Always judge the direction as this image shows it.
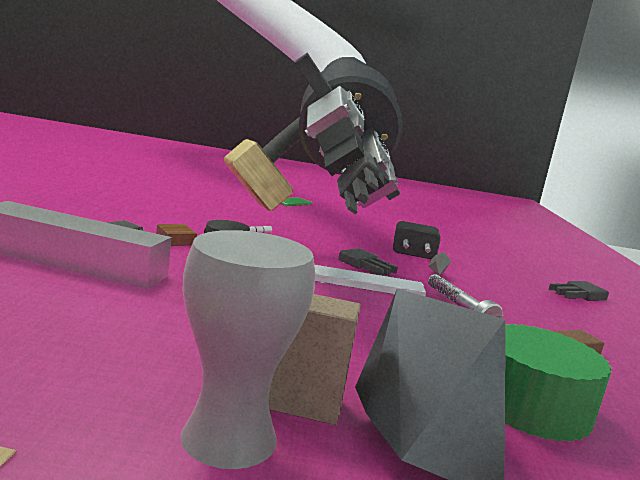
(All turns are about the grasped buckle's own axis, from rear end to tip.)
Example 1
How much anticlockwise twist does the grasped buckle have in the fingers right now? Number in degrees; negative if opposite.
18
